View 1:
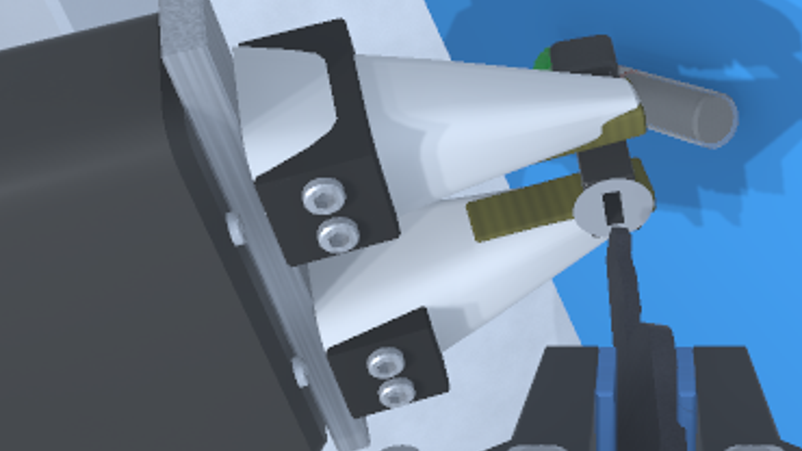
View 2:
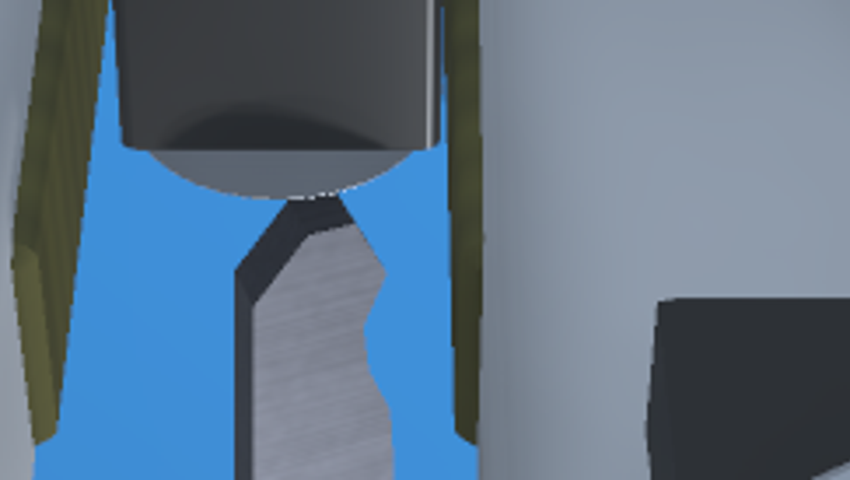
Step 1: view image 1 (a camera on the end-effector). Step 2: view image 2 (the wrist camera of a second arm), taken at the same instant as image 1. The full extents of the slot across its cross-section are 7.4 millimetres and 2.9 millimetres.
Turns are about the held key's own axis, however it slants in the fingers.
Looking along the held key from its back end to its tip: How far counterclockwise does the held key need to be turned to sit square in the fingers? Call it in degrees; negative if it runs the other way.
17
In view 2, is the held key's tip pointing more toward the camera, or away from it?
Toward
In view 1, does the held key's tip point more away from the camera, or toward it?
Away
